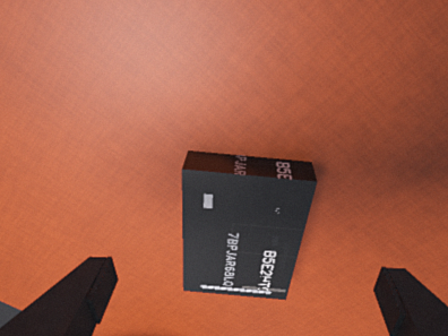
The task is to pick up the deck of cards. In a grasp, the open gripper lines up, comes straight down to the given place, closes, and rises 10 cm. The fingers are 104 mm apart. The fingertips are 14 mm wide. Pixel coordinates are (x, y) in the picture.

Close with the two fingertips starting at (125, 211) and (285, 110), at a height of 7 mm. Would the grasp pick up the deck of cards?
No.
